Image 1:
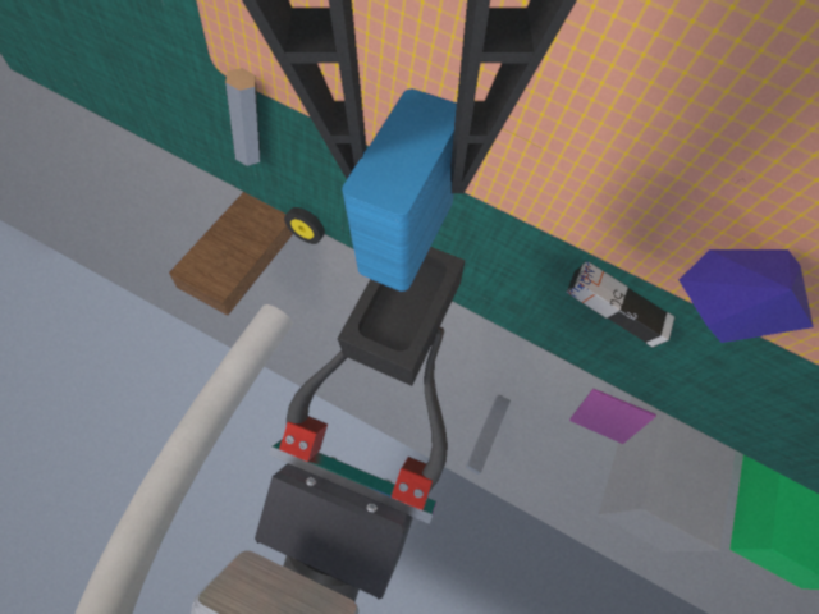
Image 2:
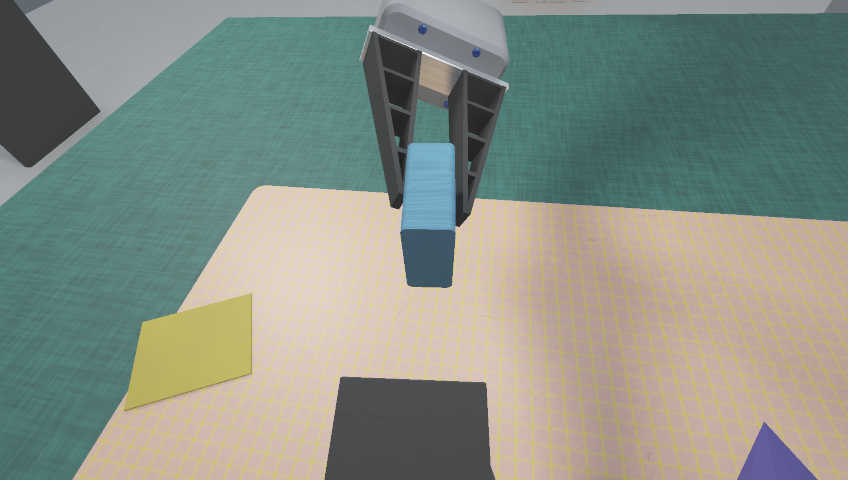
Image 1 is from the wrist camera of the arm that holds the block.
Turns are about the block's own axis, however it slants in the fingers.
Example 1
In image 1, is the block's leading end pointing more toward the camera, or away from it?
Away
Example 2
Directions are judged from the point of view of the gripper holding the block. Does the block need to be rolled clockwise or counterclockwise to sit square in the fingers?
Counterclockwise
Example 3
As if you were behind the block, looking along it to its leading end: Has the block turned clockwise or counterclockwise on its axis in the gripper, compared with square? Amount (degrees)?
25 degrees clockwise
